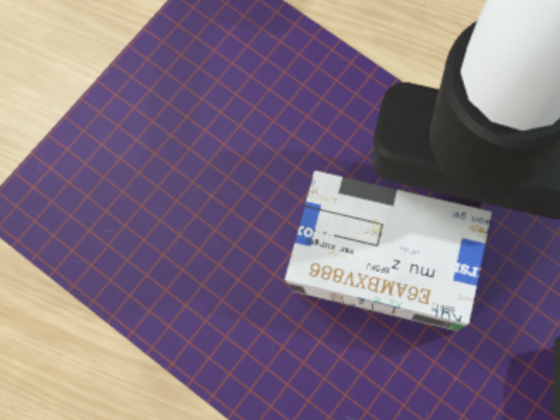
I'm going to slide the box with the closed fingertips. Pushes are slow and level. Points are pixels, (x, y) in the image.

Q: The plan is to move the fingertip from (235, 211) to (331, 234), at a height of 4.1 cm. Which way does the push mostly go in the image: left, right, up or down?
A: right

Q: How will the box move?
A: It slides along with almost no turn.
